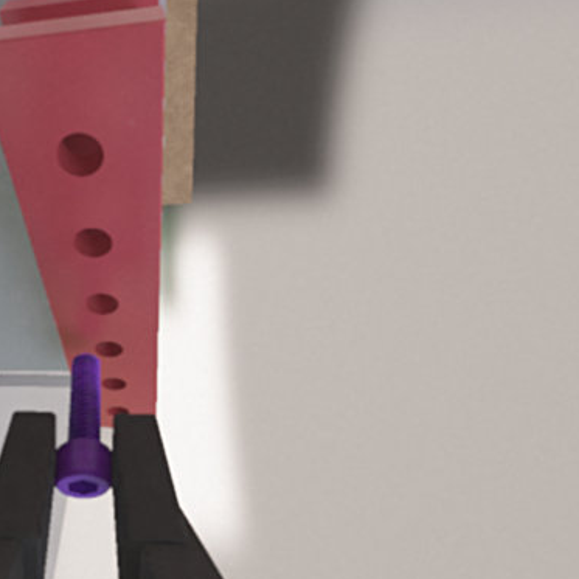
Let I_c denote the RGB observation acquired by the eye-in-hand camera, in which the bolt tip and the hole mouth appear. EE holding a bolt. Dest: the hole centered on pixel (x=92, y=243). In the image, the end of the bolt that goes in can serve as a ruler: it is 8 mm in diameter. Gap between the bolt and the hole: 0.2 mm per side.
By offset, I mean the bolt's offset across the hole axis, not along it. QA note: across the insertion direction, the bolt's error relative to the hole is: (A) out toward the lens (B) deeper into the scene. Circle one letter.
B

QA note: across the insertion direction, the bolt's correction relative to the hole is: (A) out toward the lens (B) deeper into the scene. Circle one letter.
A

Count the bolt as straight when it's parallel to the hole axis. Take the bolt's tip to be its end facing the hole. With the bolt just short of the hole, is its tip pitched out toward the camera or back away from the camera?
Back away from the camera

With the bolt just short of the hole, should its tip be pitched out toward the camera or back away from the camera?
Out toward the camera

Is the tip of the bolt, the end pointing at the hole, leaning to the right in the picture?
No

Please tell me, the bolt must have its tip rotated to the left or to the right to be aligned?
To the right.

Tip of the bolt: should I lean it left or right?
Right.
